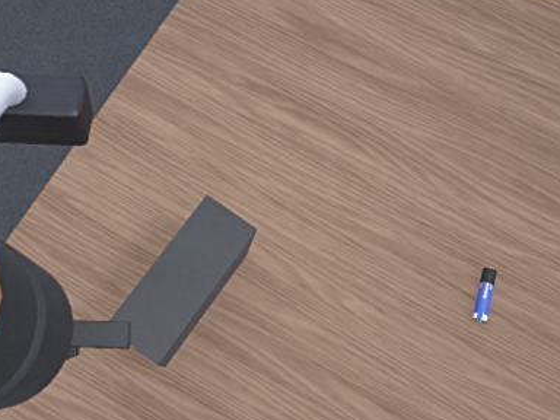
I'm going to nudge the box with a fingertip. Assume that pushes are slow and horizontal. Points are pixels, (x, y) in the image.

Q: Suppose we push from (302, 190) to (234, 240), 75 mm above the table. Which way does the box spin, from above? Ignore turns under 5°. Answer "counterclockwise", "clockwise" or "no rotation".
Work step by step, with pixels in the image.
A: In the image, it goes mostly left.
The center of mass is at (184, 286). Projected to the push's height, it's at (183, 277).
The push's line passes through the center of mass.
Pushing left, through the center of mass, slides it with almost no turn.
Answer: no rotation
